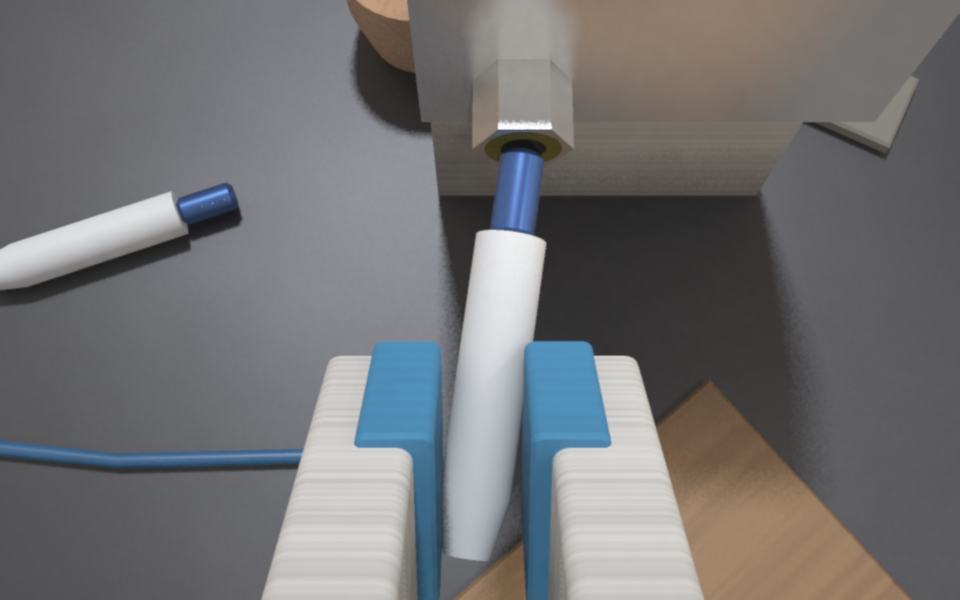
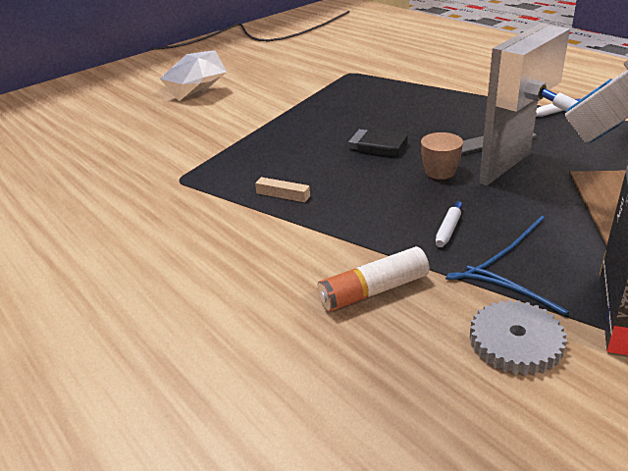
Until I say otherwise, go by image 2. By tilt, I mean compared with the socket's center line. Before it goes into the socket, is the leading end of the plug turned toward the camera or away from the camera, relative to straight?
away
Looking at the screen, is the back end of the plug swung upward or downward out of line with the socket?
downward
